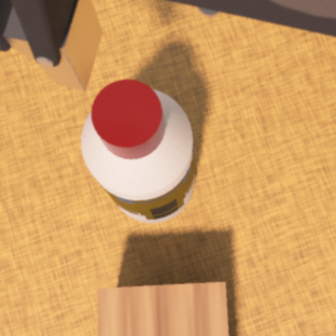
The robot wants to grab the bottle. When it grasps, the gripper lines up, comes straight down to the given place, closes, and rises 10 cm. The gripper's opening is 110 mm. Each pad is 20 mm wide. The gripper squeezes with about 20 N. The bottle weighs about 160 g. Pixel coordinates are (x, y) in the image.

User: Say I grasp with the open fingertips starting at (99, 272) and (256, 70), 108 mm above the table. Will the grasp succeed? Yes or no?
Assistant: No
